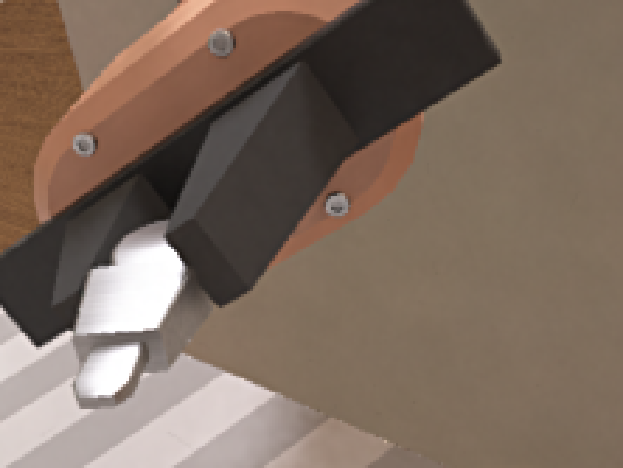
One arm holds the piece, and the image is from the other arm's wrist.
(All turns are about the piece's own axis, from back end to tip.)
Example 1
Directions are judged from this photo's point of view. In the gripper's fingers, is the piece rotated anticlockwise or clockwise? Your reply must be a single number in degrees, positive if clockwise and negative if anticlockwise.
25

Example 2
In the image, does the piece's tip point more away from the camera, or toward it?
toward

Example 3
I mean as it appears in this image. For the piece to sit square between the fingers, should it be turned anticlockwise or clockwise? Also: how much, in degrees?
anticlockwise, 25°

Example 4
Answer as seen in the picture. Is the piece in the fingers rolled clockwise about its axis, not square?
yes
